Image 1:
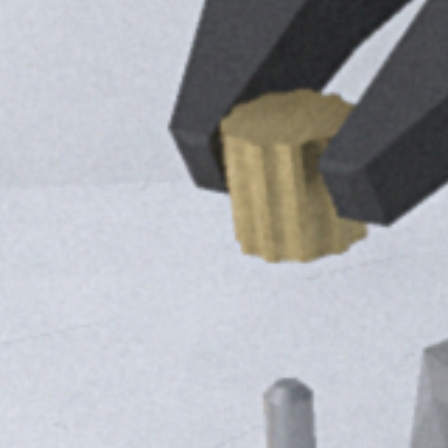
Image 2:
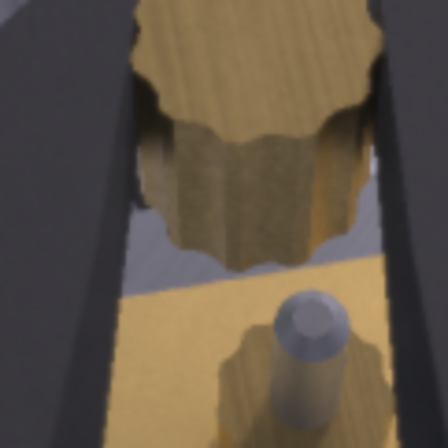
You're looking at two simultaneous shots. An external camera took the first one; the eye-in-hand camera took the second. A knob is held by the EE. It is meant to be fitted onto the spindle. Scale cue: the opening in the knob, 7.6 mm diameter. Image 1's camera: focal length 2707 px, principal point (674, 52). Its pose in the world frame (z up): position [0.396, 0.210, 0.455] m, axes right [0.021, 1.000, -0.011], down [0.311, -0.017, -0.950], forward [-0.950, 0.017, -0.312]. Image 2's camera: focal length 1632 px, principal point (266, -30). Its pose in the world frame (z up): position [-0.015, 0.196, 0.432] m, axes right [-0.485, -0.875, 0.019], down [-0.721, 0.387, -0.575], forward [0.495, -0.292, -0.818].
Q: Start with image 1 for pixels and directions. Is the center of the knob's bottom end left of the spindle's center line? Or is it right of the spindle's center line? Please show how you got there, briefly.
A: Bottom at (303, 233), spindle at (287, 383)
Gap along the axis ≈ 25.2 mm
Pushed straight on, it lands at (312, 396)
Its miss has a component of 24.6 px right
Scale that way ≈ 6.99 px/mm
Offset = 24.6 / 6.99 = 3.5 mm
Final answer: right

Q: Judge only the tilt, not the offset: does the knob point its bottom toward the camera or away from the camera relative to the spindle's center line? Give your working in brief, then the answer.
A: Bottom at (303, 233)
10 mm back along its center line: (295, 168)
If it were straight, that would be at (299, 166)
The difference has a component of 1.8 px toward the camera
At about 2.49 px/mm, that's 1.8 / 2.49 = 0.7 mm
Its upper end leans asin(0.7 / 10) = 4° that way, so its bottom points away from the camera
Final answer: away

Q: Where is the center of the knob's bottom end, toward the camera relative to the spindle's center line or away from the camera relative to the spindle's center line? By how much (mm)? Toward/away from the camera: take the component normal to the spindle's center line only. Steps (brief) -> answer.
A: Image 1: bottom at (303, 233), spindle at (287, 383)
Image 2: bottom at (254, 171), spindle at (313, 318)
Let g be the gap along the axis, d the offset away from image 1's camera, and s the offset to the right in image 1
s ≈ 3.5 mm
In image 1 it looks 20.8 mm out along the axis: 0.91 g + 0.42 d = 20.8
In image 2 it looks 11.2 mm out along the axis: 0.4 g - 0.67 d - 0.63 s = 11.2
Solving: g = 25.2 mm, d = -5.0 mm
Final answer: toward, 5.0 mm
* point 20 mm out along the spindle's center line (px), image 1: (279, 255)
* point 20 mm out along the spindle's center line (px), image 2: (322, 222)
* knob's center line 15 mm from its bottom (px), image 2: (256, 60)
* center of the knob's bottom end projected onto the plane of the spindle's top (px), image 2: (251, 298)

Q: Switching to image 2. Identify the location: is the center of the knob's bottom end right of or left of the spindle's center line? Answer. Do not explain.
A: left

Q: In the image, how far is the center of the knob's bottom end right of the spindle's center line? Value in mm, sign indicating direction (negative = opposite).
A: -6.0
